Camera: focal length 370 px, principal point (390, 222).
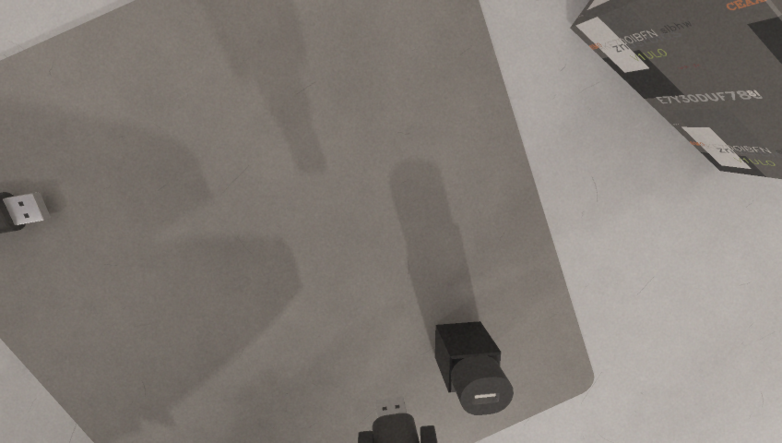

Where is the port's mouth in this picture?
(485, 398)
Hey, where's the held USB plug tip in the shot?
(389, 402)
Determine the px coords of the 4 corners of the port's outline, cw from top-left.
(472, 395), (499, 392), (498, 402), (472, 405)
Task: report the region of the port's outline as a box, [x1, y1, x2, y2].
[472, 392, 499, 405]
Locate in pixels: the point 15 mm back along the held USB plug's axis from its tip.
(394, 430)
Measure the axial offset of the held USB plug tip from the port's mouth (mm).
2 mm
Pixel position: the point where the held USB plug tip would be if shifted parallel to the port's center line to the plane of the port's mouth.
(389, 399)
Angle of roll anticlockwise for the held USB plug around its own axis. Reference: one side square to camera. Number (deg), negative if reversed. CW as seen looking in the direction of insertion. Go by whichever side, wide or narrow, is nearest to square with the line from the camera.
-4
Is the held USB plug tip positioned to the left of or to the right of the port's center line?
Left
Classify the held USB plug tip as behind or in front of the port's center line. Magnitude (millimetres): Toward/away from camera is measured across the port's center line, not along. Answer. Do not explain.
In front, 18 mm
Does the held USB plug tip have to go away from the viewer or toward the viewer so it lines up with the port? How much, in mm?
Away, 18 mm
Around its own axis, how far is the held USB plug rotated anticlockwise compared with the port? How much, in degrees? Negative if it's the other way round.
3
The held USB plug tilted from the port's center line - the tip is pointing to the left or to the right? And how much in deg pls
0°
